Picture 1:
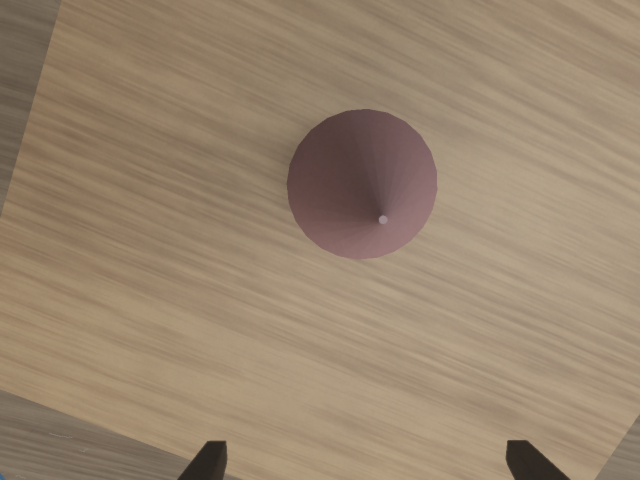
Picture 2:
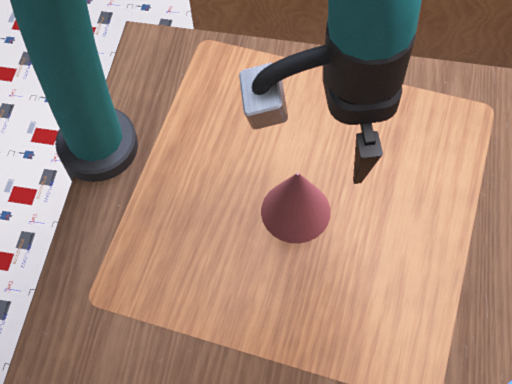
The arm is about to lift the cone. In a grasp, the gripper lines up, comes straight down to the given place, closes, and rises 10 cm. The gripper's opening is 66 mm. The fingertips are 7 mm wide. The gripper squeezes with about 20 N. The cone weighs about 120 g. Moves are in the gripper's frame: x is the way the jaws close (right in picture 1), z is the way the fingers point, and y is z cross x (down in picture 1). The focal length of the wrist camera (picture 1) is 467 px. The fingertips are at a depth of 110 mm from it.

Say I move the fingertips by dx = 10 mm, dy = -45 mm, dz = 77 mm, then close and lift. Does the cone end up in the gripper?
Yes
